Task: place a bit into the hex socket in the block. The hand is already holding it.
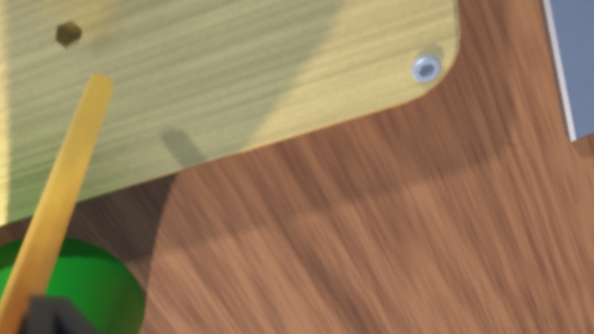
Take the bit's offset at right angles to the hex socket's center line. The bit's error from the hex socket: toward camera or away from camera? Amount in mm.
Away from camera, 3.8 mm.
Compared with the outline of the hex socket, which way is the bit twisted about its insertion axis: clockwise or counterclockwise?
It's twisted clockwise.
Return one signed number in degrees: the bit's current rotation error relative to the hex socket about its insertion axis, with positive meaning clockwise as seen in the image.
23
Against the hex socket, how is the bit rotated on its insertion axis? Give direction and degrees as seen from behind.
Clockwise 23°
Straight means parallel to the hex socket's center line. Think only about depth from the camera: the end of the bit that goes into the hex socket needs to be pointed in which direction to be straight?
Away from the camera
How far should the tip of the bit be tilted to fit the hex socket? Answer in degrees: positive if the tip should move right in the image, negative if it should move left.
-9°
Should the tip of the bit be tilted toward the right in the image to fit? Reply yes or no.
no
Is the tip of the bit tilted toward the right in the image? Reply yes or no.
yes
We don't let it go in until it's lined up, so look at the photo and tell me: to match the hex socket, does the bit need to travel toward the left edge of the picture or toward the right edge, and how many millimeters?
Toward the left edge, 5.1 mm
